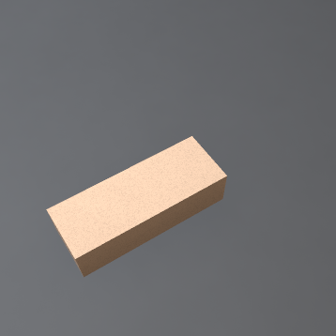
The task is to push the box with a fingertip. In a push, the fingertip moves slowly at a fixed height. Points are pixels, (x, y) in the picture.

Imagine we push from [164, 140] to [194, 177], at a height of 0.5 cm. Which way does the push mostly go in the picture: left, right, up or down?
down

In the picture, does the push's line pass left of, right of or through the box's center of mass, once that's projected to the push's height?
Right of it

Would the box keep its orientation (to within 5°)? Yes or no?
No
